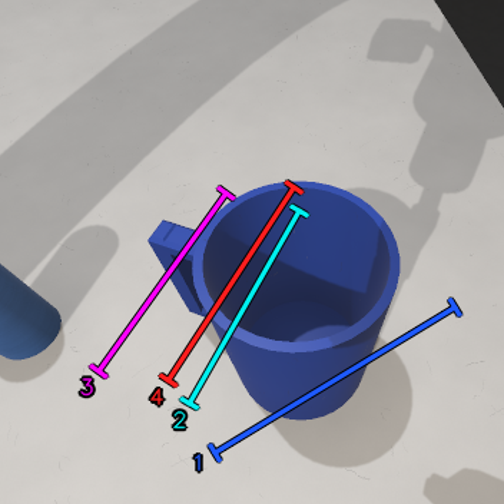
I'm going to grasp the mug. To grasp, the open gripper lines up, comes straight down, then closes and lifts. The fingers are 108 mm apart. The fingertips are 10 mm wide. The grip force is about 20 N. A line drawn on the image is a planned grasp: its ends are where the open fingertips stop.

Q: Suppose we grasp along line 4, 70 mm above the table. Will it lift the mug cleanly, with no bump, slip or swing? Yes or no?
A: Yes
